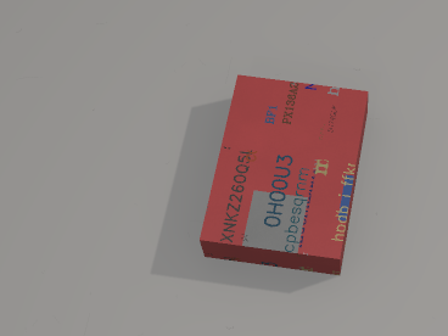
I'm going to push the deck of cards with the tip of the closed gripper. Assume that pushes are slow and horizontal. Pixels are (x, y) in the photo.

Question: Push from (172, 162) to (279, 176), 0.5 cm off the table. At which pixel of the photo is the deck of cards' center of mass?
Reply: (287, 172)

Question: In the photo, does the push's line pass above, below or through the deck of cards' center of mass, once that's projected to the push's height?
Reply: Through it

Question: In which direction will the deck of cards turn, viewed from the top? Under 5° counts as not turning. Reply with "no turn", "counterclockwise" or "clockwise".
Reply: no turn
